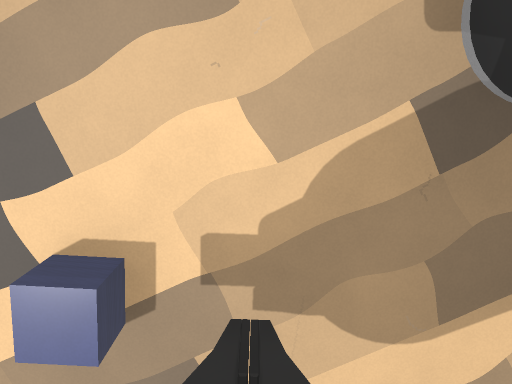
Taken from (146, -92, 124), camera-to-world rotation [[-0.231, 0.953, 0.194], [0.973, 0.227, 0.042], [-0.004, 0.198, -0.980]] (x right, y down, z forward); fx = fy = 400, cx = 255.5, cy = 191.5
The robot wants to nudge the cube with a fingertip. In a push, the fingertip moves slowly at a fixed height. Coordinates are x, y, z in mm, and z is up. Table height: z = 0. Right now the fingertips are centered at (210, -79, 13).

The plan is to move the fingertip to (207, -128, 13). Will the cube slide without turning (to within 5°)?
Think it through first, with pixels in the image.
The push goes from (250, 329) to (92, 285).
In the image, it goes mostly left.
The center of mass is at (73, 306).
The push's line passes above the center of mass.
Pushing left, above the center of mass, turns it counterclockwise.
Answer: No.
